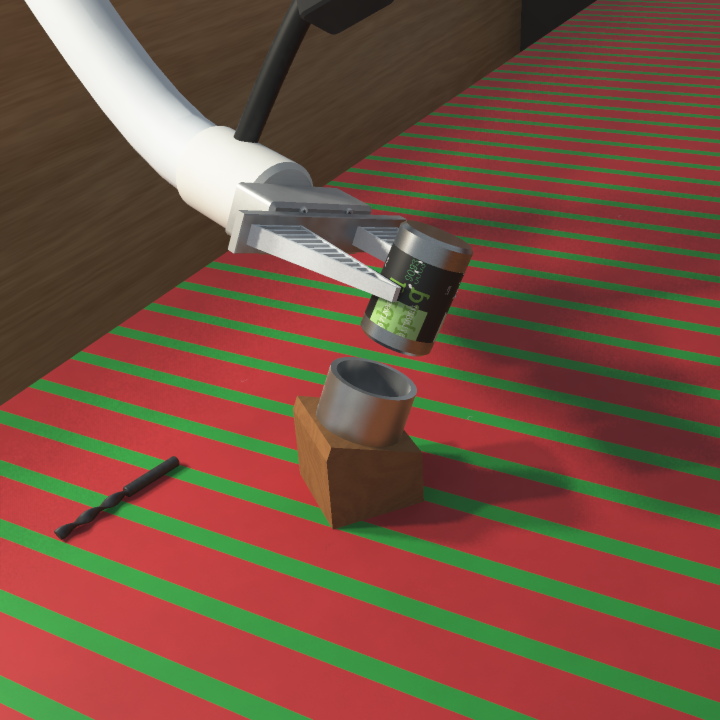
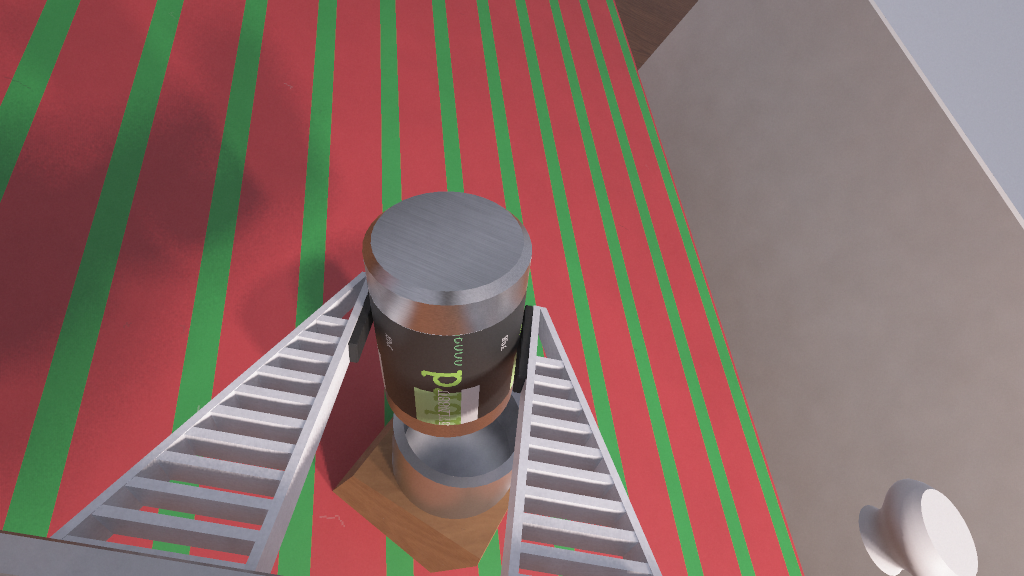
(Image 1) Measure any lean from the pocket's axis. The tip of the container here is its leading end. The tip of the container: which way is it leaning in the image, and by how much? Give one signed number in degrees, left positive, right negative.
4°
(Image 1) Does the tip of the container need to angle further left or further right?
Further right
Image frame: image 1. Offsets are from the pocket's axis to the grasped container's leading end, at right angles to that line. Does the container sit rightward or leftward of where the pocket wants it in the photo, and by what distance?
Rightward, 3.7 mm
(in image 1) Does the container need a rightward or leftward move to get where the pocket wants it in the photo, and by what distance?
Leftward, 3.7 mm
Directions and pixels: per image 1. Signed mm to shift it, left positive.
3.7 mm
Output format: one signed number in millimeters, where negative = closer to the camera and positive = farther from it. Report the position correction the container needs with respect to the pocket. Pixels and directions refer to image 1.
-5.3
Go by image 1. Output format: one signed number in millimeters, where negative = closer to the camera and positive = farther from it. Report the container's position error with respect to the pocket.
5.3
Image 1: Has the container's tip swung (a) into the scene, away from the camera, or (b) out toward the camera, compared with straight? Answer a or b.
b
